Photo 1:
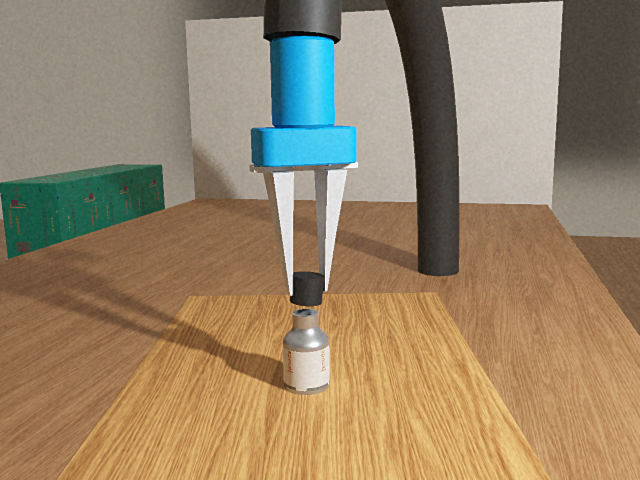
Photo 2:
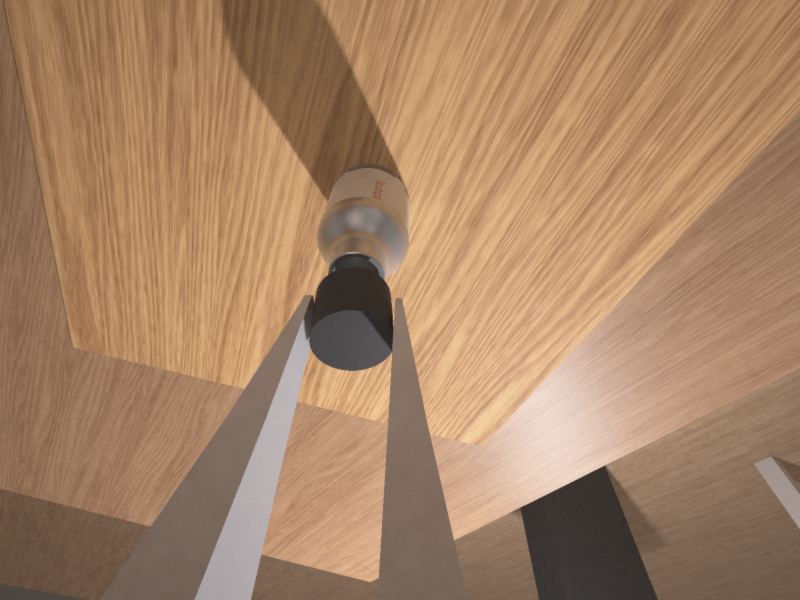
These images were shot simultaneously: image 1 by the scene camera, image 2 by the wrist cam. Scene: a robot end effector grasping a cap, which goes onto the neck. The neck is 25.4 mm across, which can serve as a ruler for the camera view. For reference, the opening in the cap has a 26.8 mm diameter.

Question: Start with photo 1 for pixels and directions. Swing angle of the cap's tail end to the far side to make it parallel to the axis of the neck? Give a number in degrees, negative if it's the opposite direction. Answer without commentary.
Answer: -1

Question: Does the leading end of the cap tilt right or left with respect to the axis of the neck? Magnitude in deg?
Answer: 5° left

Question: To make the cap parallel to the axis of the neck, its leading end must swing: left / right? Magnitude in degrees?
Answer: 5° right

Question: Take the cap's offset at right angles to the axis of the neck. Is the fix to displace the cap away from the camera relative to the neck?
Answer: Yes

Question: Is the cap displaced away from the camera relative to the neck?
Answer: No
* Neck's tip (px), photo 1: [305, 312]
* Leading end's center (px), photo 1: [305, 301]
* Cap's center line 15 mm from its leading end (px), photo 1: [306, 286]
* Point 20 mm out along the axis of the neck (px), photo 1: [304, 292]
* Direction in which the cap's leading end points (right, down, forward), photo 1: [-0.08, 0.98, 0.17]
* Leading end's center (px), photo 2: [353, 297]
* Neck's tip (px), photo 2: [356, 276]
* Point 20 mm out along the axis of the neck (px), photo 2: [351, 305]
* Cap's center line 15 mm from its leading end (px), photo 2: [353, 321]
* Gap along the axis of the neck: 11 mm
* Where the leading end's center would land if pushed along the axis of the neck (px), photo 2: [356, 281]
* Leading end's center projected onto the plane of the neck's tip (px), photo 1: [306, 313]
